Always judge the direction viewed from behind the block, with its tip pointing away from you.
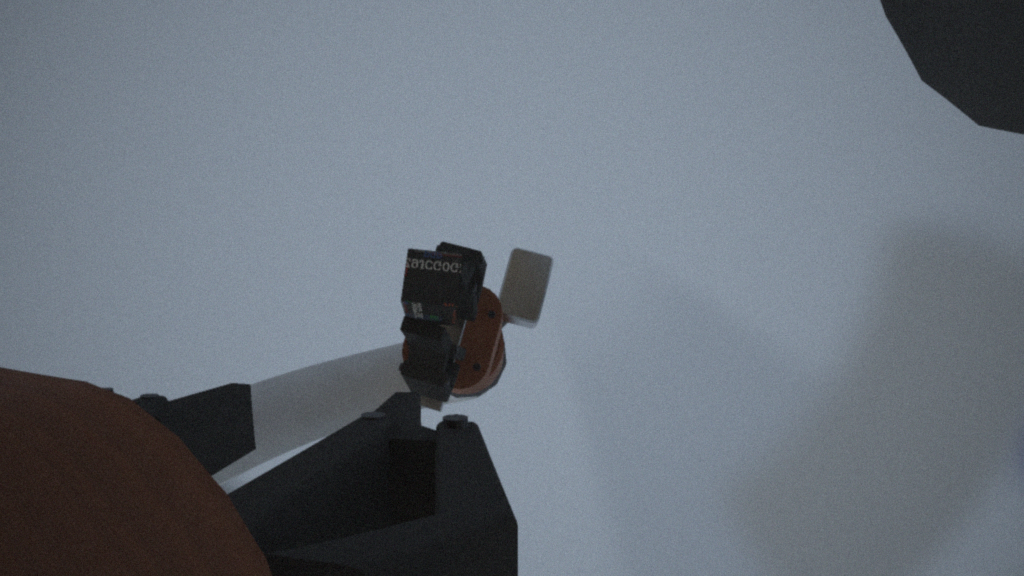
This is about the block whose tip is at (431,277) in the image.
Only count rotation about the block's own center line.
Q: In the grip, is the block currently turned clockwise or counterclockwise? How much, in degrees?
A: clockwise, 11°

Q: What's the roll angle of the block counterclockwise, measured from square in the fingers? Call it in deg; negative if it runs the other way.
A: -11
